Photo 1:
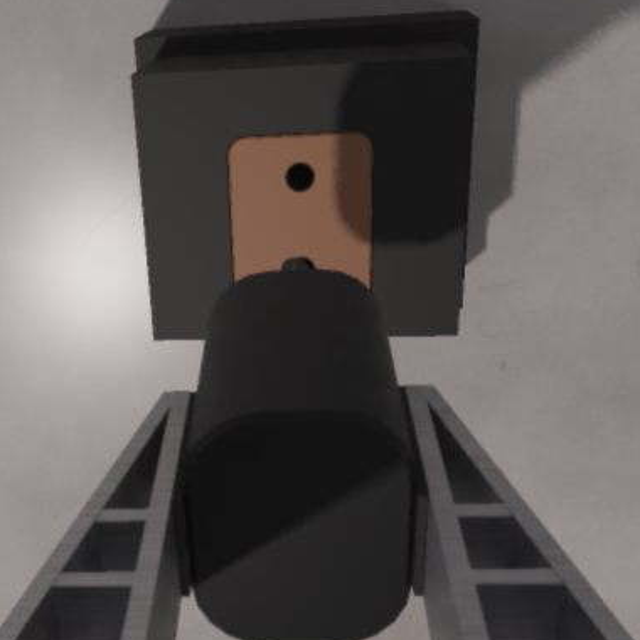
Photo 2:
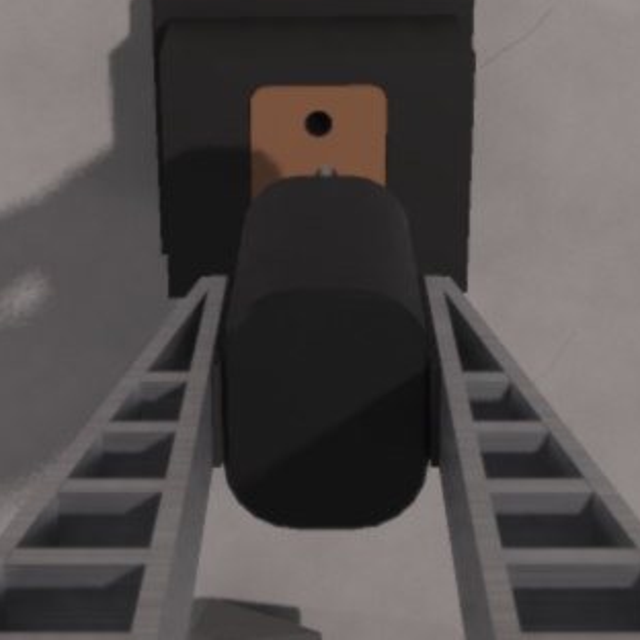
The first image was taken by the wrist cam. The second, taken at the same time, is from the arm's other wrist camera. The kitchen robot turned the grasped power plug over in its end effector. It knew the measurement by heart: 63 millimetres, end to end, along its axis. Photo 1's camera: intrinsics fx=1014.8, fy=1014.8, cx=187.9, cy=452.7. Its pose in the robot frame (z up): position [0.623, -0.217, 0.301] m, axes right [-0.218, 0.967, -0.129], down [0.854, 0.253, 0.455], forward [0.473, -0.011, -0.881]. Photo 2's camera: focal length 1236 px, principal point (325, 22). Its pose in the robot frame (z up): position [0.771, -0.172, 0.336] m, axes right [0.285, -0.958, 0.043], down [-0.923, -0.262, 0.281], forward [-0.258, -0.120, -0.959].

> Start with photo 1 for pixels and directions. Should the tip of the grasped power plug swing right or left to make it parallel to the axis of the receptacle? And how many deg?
right, 3°
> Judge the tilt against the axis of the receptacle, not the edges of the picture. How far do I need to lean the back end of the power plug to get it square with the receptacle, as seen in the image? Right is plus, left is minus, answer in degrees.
-3°
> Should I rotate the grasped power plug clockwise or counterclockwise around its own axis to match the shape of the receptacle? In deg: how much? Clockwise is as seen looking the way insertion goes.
0°
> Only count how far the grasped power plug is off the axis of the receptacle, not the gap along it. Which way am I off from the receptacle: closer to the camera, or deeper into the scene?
Deeper into the scene.
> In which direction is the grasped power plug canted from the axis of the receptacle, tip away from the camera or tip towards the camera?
towards
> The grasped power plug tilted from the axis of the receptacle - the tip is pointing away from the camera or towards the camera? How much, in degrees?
towards, 4°
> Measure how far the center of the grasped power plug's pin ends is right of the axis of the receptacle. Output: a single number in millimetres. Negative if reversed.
1.0
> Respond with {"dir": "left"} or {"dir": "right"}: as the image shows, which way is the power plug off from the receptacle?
{"dir": "right"}
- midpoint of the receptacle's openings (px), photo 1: (300, 224)
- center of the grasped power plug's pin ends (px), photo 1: (295, 322)
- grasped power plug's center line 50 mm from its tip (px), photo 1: (298, 482)
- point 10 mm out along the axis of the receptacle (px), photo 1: (299, 238)
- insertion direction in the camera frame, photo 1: [0.13, -0.45, 0.88]
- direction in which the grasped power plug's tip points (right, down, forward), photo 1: [0.08, -0.52, 0.85]
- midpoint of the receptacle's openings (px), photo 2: (318, 166)
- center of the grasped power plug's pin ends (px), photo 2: (325, 228)
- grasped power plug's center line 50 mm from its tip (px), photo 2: (325, 366)
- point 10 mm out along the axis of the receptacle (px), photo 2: (320, 185)
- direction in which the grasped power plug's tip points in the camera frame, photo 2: [0.00, -0.21, 0.98]
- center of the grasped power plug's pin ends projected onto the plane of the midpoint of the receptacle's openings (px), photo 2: (317, 140)
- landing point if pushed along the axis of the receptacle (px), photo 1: (302, 253)
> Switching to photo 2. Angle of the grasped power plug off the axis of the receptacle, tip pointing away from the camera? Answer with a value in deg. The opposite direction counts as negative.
4
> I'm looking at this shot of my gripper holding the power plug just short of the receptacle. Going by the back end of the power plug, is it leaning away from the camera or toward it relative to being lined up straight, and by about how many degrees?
Toward the camera, 4°
